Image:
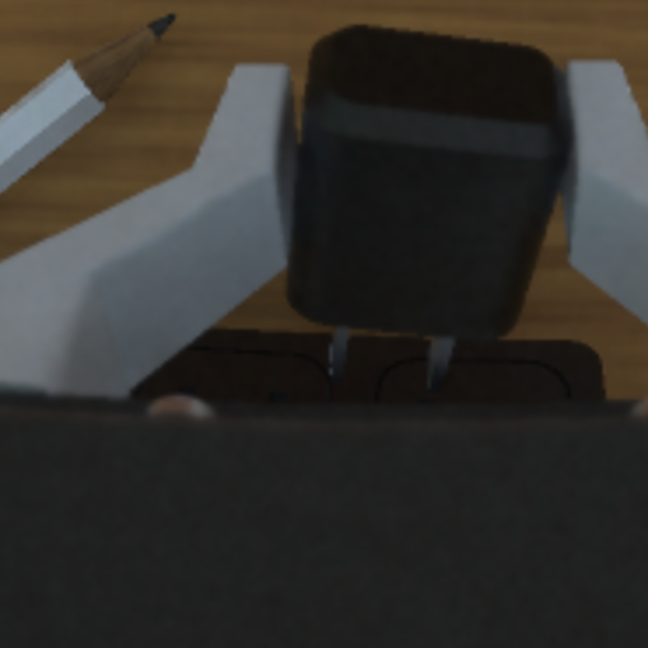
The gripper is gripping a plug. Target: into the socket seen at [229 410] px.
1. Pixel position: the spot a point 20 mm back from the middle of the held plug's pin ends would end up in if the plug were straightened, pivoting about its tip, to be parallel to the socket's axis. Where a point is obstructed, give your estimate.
(388, 265)
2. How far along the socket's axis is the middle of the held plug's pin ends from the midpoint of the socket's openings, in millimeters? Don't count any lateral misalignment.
9 mm
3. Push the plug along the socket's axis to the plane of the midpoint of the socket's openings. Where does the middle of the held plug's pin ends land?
(384, 411)
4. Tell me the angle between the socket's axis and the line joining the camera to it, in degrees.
36.0°
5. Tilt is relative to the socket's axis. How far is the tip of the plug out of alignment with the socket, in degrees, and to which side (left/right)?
6.0 degrees, left
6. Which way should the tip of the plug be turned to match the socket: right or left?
Right
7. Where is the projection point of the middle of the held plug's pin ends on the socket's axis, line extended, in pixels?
(223, 369)
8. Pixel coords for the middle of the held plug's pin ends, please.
(385, 370)
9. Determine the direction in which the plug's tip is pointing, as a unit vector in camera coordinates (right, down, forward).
[-0.15, 0.79, 0.60]
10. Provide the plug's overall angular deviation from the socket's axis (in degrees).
6.0°
